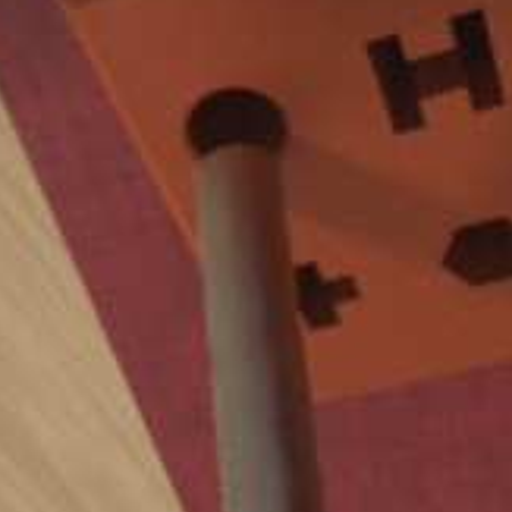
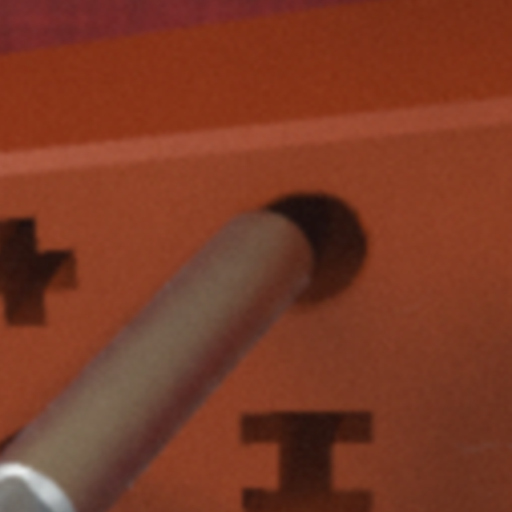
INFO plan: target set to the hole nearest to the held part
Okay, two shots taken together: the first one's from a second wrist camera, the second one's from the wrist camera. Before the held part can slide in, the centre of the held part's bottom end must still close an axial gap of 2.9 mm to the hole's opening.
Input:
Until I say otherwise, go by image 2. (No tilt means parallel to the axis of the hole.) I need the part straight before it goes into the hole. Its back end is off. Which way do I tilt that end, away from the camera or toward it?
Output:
Toward the camera.
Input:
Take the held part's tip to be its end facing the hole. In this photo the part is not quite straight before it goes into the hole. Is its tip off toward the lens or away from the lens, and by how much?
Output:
Toward the lens, 6.3°
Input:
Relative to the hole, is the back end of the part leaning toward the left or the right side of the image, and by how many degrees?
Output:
Toward the left side, 10.2 degrees
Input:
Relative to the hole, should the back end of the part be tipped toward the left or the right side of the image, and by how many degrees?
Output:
Toward the right side, 10.2 degrees
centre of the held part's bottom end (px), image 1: (237, 167)
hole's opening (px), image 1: (237, 132)
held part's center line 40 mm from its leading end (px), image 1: (266, 432)
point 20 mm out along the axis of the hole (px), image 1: (235, 233)
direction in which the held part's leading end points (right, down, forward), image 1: [-0.11, -0.86, 0.50]
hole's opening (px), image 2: (302, 254)
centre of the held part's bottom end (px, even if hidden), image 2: (265, 256)
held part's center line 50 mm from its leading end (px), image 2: (45, 493)
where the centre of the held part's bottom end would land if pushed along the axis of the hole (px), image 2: (270, 245)
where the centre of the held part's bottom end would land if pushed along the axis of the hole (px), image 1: (237, 154)
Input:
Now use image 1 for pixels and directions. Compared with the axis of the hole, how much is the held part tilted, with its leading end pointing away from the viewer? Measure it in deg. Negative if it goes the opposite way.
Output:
-10.6
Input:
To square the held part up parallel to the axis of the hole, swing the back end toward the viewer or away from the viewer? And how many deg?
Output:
toward, 10.6°
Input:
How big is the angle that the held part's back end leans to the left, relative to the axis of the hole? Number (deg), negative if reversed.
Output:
-5.6
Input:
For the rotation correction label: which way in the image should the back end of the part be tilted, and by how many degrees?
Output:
Left, 5.6°
